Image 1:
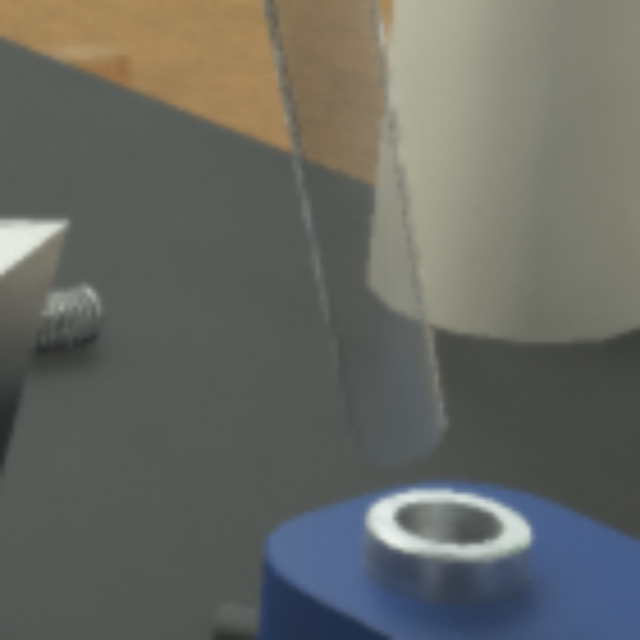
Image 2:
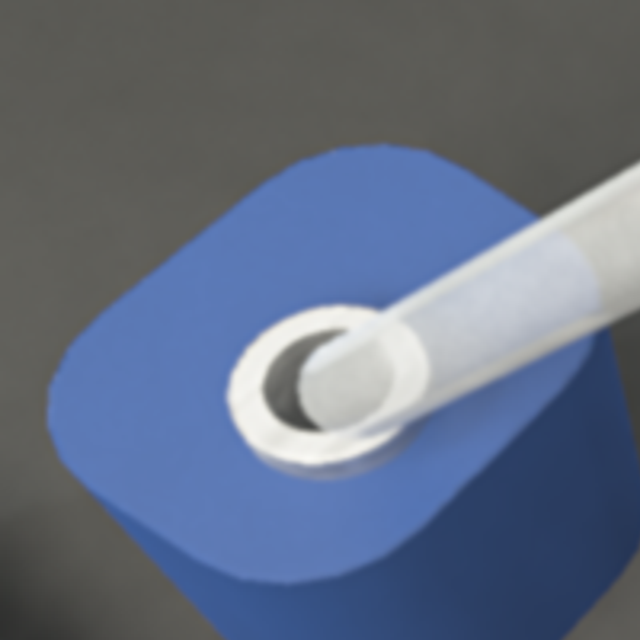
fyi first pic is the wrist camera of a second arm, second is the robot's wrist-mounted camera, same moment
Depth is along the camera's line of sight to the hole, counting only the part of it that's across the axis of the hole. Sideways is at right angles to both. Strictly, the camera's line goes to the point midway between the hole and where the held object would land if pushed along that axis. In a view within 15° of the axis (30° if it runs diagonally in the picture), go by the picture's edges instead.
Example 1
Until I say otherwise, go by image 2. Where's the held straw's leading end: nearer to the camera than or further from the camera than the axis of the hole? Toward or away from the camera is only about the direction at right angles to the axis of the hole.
Nearer

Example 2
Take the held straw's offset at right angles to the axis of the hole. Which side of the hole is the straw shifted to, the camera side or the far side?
The camera side, 6.8 mm.

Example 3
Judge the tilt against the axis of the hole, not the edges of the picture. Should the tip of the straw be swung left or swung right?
It should be swung right.

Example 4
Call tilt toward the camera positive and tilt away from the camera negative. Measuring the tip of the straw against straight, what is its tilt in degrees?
-23.4°

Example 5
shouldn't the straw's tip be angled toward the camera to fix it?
yes
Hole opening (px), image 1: [449, 522]
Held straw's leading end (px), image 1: [396, 426]
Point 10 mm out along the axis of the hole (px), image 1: [460, 417]
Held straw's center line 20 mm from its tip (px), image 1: [369, 277]
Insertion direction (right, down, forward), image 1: [-0.09, 0.97, 0.21]
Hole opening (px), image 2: [329, 380]
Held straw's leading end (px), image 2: [357, 388]
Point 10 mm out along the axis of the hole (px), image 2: [303, 332]
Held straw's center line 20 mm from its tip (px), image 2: [468, 329]
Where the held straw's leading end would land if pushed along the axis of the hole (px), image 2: [381, 434]
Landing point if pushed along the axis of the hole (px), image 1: [385, 533]

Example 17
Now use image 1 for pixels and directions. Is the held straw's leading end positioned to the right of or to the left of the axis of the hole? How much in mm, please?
5.6 mm left

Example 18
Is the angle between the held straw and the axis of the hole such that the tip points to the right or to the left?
Right

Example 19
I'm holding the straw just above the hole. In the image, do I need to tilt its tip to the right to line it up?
No

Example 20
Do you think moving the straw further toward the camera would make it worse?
Yes

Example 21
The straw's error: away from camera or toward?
Toward the camera.
